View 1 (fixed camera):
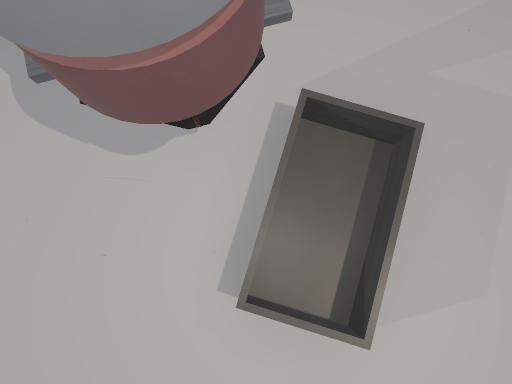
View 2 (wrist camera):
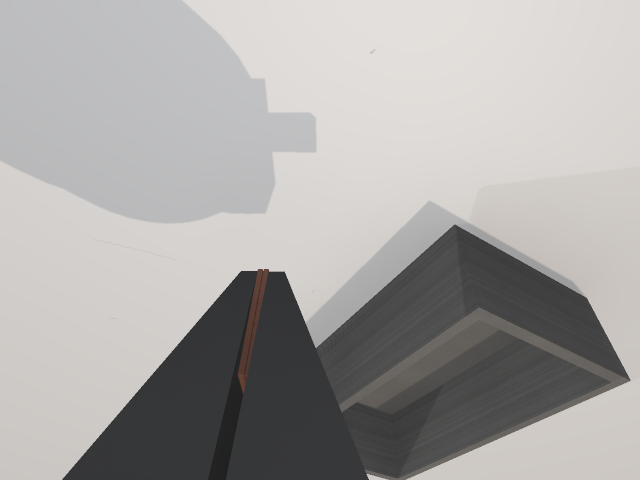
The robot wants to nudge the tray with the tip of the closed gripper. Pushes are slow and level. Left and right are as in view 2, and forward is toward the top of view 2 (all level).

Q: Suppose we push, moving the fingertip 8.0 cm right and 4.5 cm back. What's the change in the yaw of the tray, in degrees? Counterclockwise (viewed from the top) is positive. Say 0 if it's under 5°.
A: -34

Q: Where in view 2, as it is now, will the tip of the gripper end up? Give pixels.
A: (502, 376)

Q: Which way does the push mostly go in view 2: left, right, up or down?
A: right

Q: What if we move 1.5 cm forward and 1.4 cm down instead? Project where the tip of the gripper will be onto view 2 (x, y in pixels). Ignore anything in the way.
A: (267, 213)
